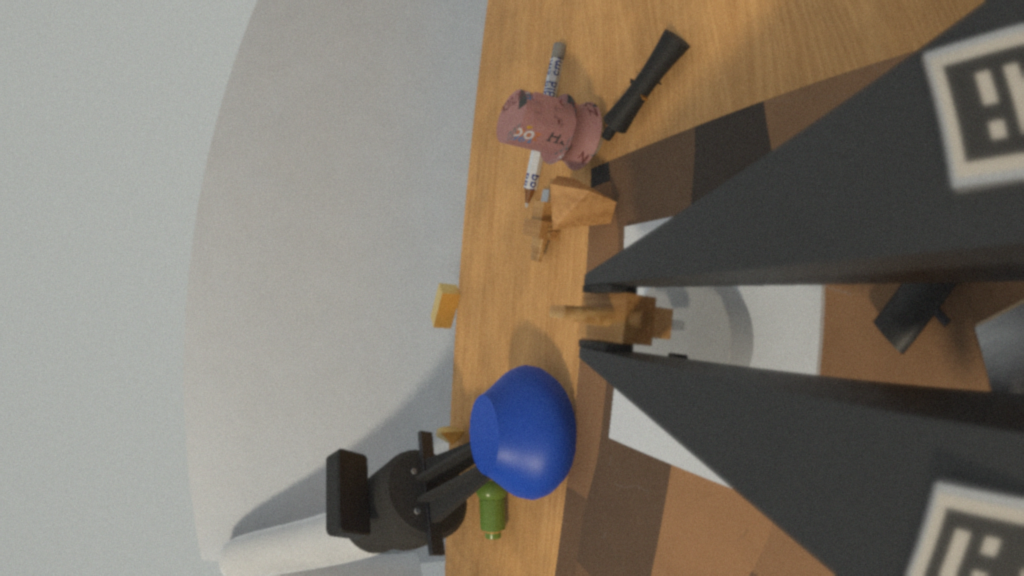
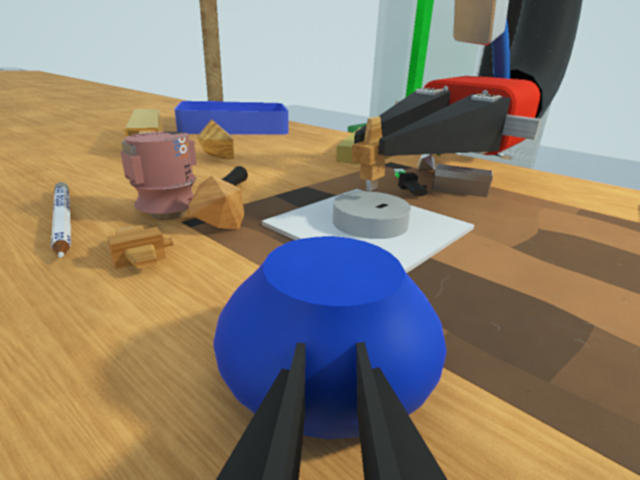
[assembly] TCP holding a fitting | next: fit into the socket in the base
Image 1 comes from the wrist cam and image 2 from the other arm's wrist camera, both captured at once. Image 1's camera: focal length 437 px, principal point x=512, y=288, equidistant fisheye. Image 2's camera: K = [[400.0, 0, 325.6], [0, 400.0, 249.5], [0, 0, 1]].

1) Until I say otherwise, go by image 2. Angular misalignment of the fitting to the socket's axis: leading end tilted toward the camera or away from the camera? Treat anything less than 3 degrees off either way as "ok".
ok
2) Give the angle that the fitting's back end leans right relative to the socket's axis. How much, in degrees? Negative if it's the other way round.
-4.1
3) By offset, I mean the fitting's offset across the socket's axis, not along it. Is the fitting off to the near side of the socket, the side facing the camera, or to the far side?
far
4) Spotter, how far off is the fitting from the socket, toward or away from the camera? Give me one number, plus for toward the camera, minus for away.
-11.1 mm
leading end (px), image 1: x=675, y=325
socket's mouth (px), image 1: x=677, y=360
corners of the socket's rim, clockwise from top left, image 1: x=668, y=352, x=688, y=355, x=686, y=368, x=667, y=365
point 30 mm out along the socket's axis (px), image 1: x=613, y=360
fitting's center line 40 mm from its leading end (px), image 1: x=575, y=313
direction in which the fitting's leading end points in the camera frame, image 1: [0.93, 0.13, 0.35]
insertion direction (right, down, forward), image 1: [0.91, 0.09, 0.41]
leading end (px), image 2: x=372, y=188
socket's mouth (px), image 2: x=381, y=205
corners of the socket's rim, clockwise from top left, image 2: x=374, y=206, x=383, y=203, x=389, y=205, x=380, y=208
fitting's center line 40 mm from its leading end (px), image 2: x=373, y=127
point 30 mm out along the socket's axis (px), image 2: x=387, y=160
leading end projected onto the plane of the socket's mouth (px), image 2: x=371, y=199
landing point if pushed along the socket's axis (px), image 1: x=690, y=326
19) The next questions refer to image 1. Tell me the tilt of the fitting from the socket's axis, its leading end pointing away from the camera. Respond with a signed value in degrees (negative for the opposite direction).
-3.4
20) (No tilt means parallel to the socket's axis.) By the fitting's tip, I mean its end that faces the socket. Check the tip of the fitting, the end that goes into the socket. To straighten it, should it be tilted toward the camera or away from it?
Away from it
